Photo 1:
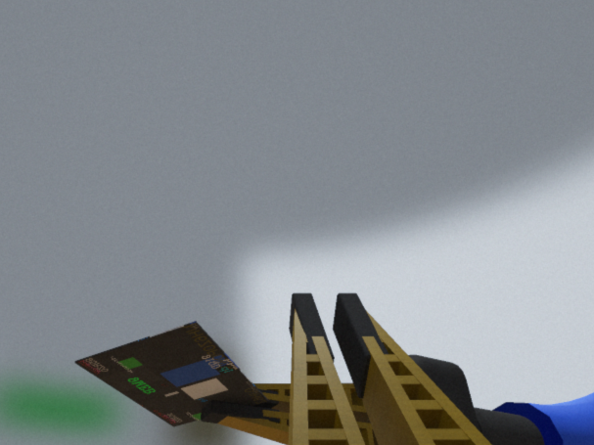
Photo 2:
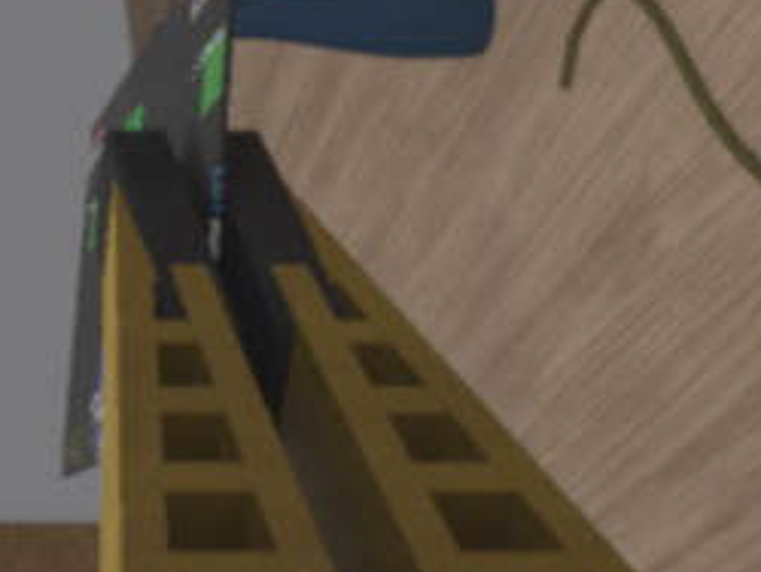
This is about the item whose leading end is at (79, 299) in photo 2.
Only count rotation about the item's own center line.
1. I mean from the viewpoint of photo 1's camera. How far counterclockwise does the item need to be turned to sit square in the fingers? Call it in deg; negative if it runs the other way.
-7.2
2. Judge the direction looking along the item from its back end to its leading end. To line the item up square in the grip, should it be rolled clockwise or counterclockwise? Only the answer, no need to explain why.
Counterclockwise
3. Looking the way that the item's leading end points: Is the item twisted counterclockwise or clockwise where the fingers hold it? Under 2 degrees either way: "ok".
Clockwise
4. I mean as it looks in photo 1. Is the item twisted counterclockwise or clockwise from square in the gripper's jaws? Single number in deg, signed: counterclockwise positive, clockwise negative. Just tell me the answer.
7.2
